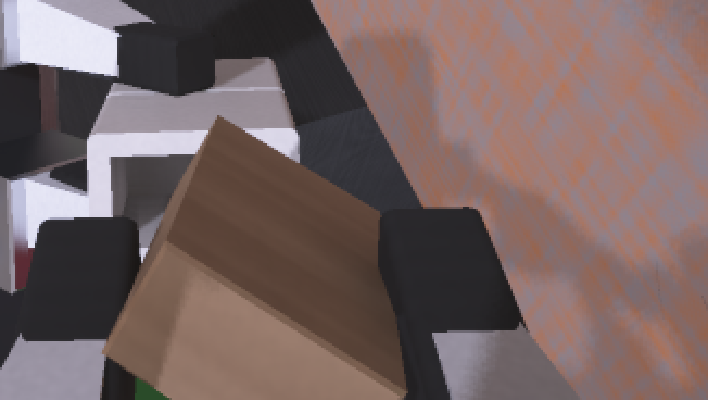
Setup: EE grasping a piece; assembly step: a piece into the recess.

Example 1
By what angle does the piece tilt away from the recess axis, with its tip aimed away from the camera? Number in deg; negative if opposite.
0
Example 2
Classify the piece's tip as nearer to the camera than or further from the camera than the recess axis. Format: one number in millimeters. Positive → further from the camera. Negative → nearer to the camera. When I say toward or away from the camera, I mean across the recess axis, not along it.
-5.8
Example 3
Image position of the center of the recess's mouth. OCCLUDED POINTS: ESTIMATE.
(194, 200)
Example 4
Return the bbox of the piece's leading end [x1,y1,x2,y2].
[174, 113, 379, 289]
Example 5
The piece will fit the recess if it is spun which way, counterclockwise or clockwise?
counterclockwise
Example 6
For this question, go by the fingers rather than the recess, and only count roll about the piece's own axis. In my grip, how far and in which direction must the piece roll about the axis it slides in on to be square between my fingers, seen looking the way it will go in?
31° counterclockwise
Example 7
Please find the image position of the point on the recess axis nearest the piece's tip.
(190, 268)
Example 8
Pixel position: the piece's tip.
(275, 200)
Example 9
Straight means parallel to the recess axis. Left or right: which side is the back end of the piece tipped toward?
Left
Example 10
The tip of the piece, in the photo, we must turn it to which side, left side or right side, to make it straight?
left
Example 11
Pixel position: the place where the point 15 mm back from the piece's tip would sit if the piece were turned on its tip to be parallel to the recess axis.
(289, 276)
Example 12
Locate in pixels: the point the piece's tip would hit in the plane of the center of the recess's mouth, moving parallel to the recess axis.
(264, 143)
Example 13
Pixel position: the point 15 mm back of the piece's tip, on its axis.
(263, 277)
